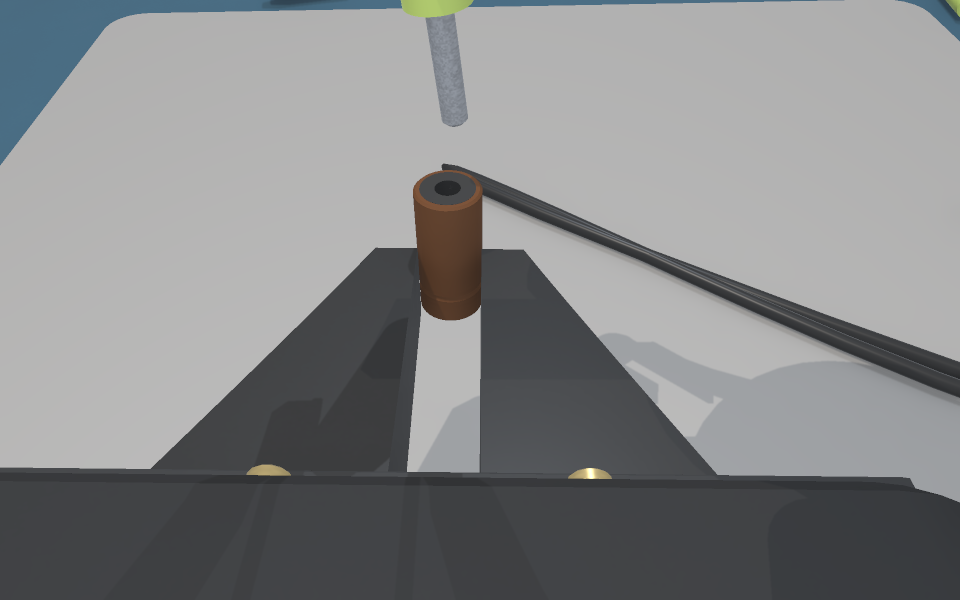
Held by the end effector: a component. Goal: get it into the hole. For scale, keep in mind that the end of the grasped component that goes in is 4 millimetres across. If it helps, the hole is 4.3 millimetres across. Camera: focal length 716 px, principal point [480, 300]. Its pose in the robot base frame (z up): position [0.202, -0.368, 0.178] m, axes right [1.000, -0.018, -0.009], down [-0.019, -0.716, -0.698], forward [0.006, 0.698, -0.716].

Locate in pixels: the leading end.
[455, 121]
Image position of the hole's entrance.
[447, 188]
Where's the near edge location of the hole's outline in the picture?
[447, 196]
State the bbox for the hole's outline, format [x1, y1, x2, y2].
[434, 180, 460, 196]
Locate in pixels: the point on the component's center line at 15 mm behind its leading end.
[441, 24]
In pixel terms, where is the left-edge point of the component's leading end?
[446, 123]
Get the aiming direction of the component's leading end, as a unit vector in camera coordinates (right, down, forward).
[0.11, 0.72, 0.69]
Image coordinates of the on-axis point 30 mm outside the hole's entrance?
[440, 0]
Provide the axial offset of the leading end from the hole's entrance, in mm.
11.8 mm
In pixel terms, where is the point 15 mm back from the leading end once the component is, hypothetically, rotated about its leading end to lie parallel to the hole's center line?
[453, 23]
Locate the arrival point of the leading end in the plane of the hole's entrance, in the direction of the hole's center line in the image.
[457, 187]
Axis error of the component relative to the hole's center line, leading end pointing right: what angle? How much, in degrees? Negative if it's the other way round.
+6
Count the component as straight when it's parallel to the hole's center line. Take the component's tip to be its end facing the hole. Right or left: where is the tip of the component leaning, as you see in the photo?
right
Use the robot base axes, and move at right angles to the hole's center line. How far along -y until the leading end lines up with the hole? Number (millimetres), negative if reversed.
+0.2
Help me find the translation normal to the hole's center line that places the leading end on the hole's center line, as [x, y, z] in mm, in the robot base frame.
[-1.5, -0.2, 0.0]
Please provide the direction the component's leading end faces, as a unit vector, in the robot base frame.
[0.10, -0.03, -0.99]
